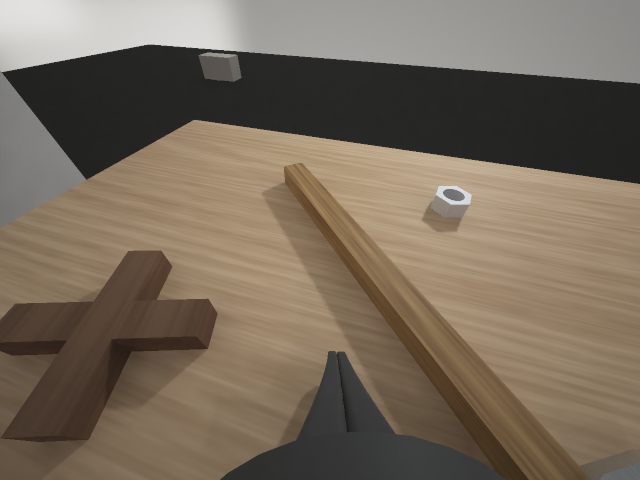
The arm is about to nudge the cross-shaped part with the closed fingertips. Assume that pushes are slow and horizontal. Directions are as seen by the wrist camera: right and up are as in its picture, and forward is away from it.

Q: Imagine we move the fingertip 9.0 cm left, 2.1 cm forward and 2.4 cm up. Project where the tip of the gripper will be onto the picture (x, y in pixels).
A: [171, 296]

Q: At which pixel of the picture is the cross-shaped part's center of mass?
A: [112, 326]

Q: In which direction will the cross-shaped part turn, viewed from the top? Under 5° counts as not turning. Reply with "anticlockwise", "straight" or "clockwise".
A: anticlockwise
